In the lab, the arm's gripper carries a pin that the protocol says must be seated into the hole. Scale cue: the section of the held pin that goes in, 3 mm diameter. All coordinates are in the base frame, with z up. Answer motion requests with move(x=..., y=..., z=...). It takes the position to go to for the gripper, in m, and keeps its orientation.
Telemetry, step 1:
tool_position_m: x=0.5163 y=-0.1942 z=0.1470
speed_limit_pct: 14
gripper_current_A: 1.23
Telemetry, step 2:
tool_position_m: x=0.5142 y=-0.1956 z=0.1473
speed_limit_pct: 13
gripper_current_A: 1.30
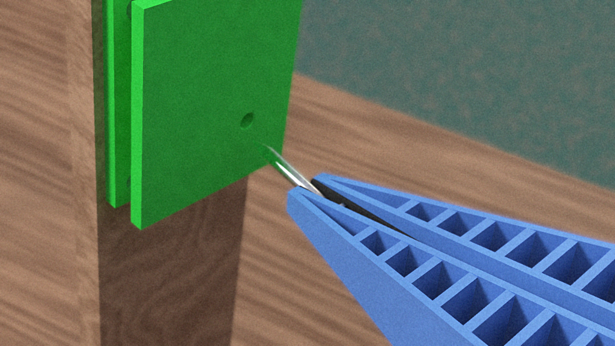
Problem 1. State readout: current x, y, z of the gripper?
x=0.5142 y=-0.1956 z=0.1473
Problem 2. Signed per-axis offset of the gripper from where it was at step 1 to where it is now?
x=-0.0021 y=-0.0014 z=0.0003
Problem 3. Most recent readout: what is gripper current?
1.30 A
